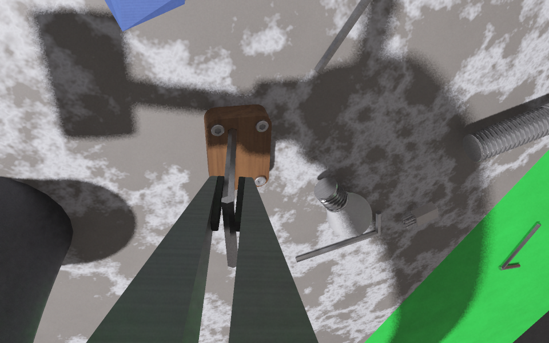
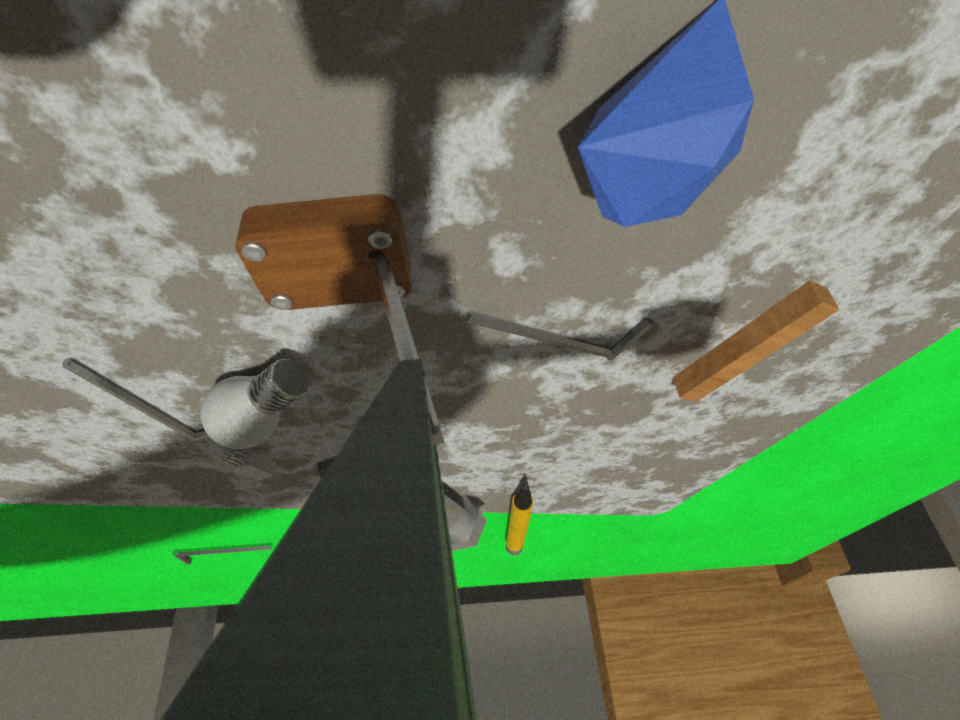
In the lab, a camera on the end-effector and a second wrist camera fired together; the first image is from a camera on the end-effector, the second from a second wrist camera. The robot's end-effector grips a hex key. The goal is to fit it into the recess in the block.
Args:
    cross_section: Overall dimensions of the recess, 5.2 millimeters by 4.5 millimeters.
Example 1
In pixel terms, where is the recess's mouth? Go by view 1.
[232, 132]
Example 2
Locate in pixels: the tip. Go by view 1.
[232, 132]
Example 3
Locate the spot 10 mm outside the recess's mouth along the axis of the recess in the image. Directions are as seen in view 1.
[235, 143]
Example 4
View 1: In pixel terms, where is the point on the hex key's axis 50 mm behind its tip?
[229, 177]
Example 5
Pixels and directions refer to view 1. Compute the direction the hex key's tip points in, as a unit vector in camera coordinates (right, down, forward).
[-0.08, -0.44, 0.89]
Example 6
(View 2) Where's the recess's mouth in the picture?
[376, 255]
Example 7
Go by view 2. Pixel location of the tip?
[379, 259]
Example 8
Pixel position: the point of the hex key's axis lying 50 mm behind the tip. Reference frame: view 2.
[413, 372]
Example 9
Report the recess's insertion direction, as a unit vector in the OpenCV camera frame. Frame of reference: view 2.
[-0.08, -0.83, 0.55]
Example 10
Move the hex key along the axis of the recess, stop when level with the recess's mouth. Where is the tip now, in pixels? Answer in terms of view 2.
[380, 255]
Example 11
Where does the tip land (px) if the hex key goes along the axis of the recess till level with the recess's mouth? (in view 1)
[232, 130]
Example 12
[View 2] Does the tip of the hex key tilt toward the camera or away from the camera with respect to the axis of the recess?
away
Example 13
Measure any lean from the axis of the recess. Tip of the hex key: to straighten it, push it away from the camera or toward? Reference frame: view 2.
Toward
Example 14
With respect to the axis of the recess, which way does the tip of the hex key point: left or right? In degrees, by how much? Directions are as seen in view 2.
left, 10°
